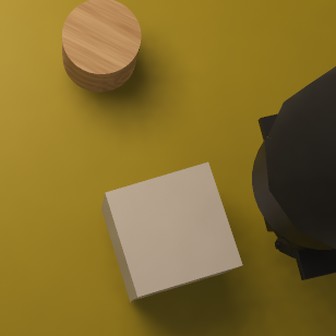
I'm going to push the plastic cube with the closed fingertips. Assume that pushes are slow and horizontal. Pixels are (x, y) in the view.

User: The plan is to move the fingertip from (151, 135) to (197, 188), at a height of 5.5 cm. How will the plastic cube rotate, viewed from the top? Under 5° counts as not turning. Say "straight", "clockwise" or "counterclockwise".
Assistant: clockwise
